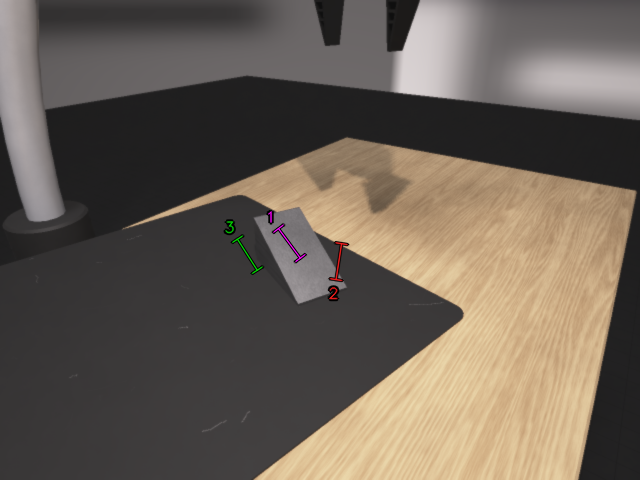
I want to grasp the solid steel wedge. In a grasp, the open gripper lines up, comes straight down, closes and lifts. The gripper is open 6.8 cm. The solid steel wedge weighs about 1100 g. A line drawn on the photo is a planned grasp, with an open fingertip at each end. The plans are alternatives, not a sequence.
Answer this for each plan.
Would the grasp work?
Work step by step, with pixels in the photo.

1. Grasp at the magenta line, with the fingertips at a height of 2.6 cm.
Open fingertips: (278, 228) and (300, 258)
Way in: clear.
The fingers overlap it by 2.3 cm from their tips.
They meet a corner or a slope.
That's too steep for friction to hold.
Answer: No.

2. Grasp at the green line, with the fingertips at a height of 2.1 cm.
Open fingertips: (237, 239) and (257, 270)
Way in: clear.
Between the pads: nothing. They close 0.8 cm to the side of it.
Answer: No.
